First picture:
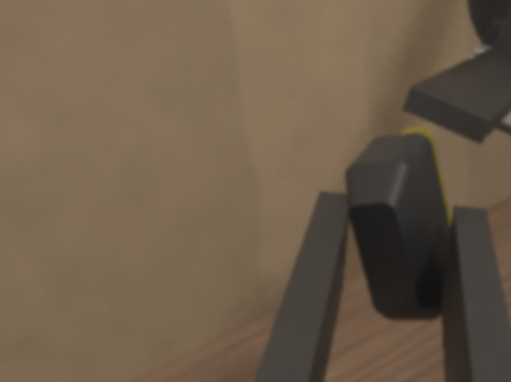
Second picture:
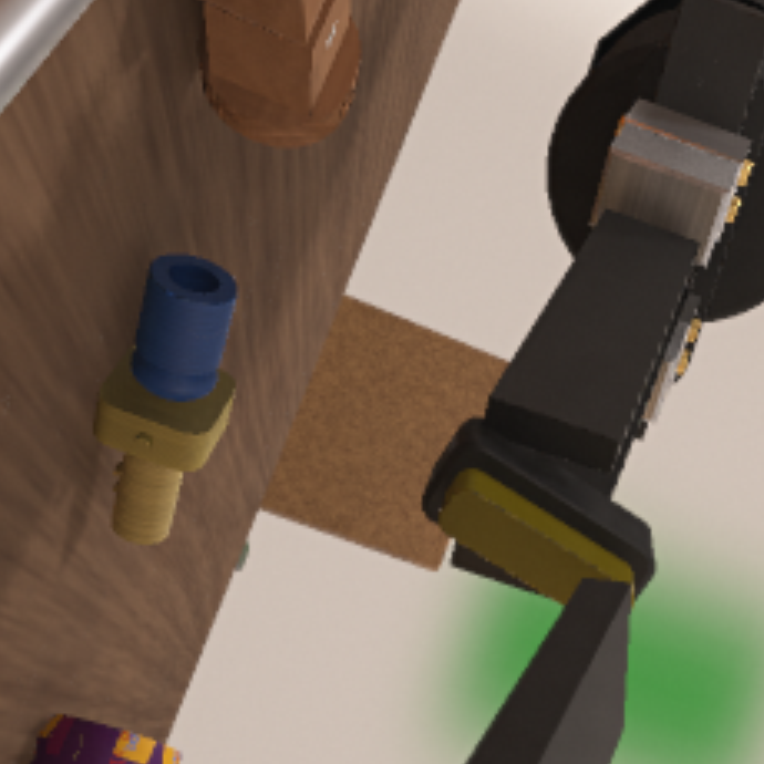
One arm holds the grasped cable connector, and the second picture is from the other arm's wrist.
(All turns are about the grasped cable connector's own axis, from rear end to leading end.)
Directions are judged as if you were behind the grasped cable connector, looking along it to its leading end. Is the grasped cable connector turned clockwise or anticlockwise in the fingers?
anticlockwise
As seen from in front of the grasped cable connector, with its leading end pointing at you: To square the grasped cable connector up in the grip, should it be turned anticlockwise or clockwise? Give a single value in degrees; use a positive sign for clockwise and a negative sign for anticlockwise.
-19
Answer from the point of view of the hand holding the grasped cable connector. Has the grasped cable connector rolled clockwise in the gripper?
no
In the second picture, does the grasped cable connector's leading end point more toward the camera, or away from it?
toward
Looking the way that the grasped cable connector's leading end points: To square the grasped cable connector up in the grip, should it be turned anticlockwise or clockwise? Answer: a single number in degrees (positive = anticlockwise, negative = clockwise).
-19
